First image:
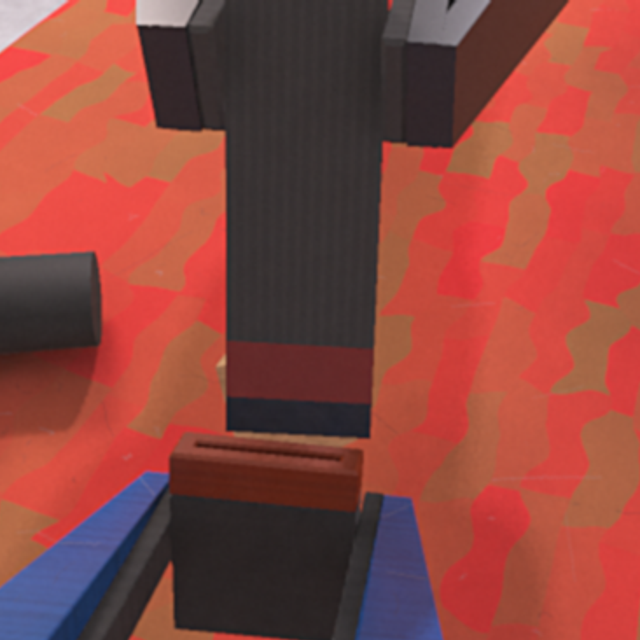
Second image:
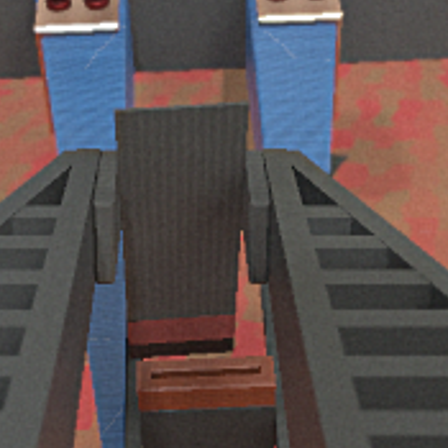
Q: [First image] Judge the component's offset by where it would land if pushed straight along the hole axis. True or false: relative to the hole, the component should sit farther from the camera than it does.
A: True
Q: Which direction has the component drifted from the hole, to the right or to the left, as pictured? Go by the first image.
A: It has drifted to the right.
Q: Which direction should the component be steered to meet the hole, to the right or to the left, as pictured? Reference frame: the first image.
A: It should be steered to the left.
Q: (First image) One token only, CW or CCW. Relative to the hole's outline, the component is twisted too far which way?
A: CCW
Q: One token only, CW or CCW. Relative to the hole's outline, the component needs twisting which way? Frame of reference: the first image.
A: CW
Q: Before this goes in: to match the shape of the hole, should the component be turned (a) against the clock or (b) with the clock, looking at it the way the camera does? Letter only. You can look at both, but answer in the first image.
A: b
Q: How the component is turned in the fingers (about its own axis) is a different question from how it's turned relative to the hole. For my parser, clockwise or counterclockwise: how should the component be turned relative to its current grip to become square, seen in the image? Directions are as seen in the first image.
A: clockwise
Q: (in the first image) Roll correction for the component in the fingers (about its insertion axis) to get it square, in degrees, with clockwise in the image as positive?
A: 5°
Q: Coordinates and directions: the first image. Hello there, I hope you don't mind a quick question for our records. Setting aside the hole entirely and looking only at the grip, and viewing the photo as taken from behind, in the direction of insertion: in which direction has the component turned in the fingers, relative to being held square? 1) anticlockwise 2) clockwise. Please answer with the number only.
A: 1
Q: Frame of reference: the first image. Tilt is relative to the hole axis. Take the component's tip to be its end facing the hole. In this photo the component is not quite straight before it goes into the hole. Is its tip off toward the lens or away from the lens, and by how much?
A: Toward the lens, 9°
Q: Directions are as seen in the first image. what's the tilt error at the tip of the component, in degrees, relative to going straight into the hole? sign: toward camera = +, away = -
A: +9°
